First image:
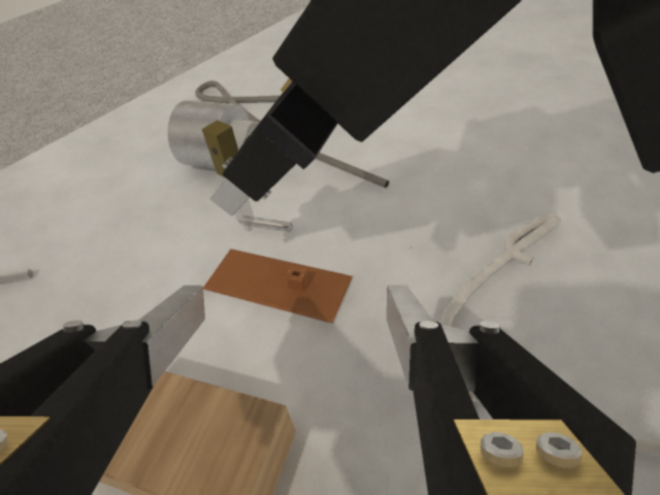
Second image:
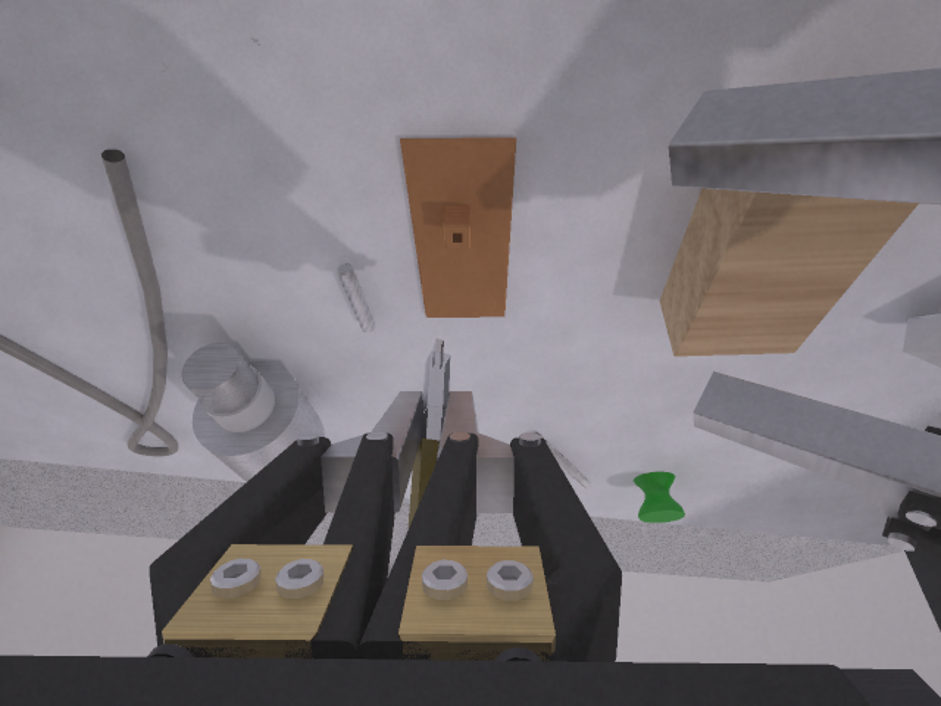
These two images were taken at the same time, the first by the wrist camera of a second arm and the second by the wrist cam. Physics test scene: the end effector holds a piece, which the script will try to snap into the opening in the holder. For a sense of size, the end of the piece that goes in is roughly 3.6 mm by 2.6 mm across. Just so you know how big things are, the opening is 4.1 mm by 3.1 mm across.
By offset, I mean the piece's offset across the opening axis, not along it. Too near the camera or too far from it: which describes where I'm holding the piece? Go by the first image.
Too far from it.
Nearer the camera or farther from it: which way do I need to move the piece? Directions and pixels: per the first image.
Nearer the camera.
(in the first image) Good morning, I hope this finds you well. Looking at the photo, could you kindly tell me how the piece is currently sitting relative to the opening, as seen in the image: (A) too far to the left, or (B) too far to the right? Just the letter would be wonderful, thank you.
A
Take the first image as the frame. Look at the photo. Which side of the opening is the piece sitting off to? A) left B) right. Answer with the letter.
A
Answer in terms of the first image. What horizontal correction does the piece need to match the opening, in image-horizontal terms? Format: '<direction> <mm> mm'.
right 17.7 mm
